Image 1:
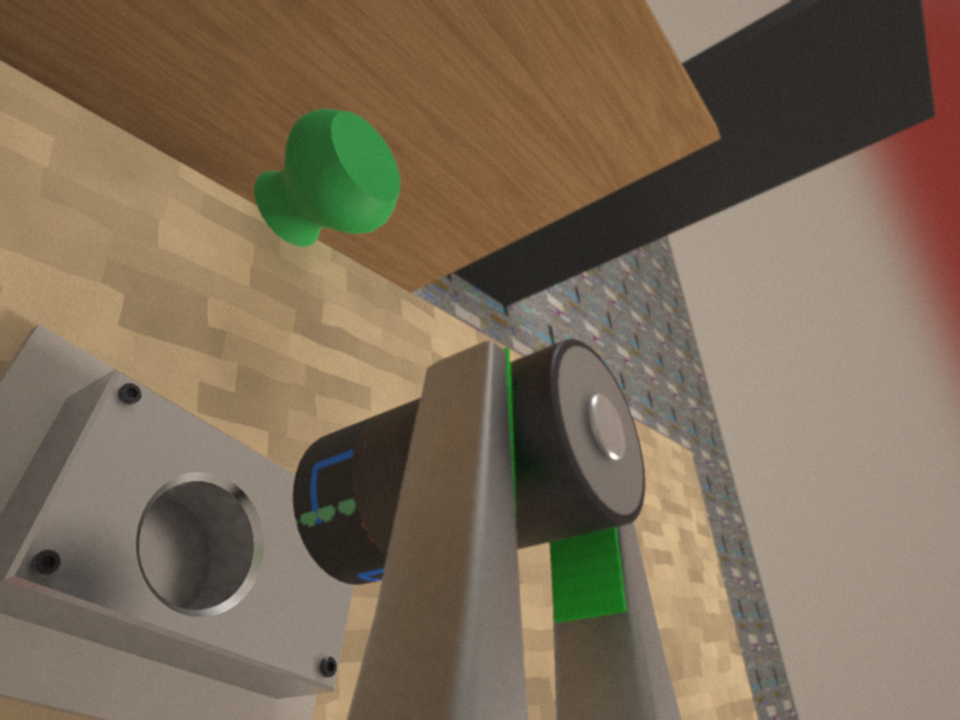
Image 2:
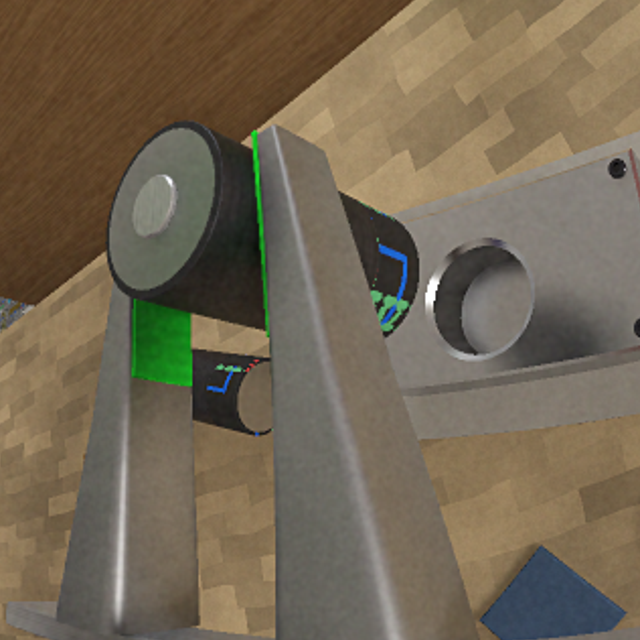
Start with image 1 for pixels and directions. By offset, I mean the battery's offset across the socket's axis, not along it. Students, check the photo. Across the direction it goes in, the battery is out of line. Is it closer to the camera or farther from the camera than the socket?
Closer
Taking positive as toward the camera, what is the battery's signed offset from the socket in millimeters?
+6 mm
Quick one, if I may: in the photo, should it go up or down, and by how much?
Up, 2 mm
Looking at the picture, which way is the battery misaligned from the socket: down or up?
Down
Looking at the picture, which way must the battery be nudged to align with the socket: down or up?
Up
